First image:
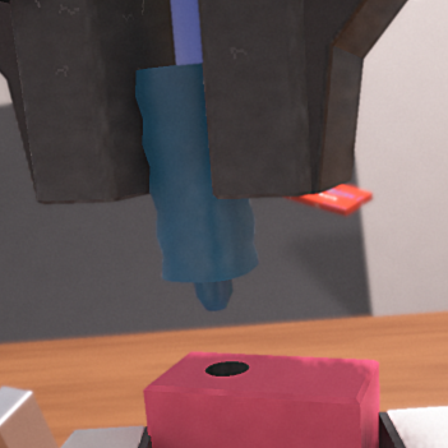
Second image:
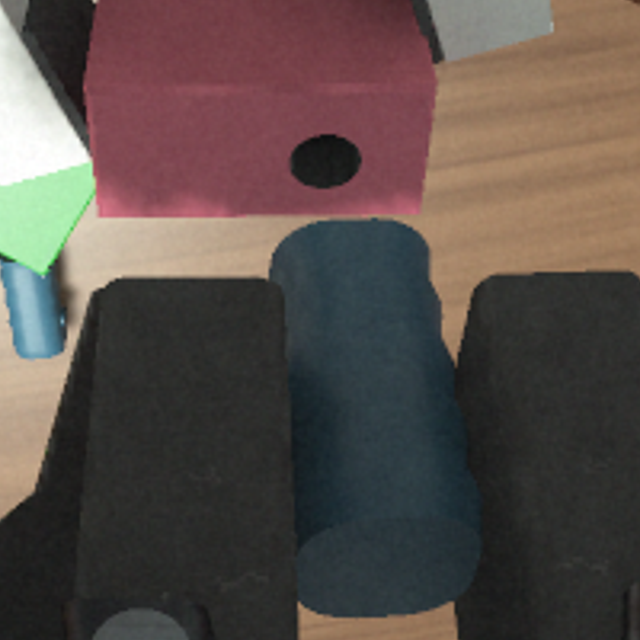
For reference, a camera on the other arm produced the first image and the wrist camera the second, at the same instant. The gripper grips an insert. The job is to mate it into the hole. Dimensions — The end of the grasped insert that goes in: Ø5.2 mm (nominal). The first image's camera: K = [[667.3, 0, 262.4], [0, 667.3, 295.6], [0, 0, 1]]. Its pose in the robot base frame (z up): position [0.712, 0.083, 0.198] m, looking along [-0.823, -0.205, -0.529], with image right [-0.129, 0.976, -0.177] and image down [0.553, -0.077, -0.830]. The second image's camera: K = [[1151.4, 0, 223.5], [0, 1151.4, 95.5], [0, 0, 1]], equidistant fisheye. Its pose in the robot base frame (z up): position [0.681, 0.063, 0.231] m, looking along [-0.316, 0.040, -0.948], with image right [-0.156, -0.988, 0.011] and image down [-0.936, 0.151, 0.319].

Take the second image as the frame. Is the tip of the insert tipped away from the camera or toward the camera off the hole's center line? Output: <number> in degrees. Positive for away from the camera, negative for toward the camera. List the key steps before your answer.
If it were straight, the insert would be seen about 45° from end-on
It's seen about 42° from end-on
Its rear end leans 45 - 42 = 3° toward the camera, so its tip points away from the camera
Final answer: 3
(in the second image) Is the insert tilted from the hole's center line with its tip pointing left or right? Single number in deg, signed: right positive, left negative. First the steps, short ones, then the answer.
Tip at (342, 233)
30 mm back along its center line: (386, 568)
If it were straight, that would be at (377, 584)
The difference has a component of 10.5 px right
At about 16.92 px/mm, that's 10.5 / 16.92 = 0.6 mm
Its rear end leans asin(0.6 / 30) = 1° that way, so its tip points left
Final answer: -1
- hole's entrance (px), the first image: (227, 368)
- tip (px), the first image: (216, 307)
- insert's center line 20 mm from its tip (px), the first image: (197, 153)
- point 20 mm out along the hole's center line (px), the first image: (215, 220)
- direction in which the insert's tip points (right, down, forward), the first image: [0.09, 0.95, 0.30]
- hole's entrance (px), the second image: (325, 162)
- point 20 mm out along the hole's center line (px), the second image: (343, 351)
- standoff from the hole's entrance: 8.6 mm
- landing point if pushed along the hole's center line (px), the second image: (334, 160)
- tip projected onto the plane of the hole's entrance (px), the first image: (221, 368)
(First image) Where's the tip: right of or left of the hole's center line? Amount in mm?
left, 0.8 mm
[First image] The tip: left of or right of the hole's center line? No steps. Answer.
left
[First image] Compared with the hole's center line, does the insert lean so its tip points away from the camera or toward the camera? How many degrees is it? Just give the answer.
away, 3°
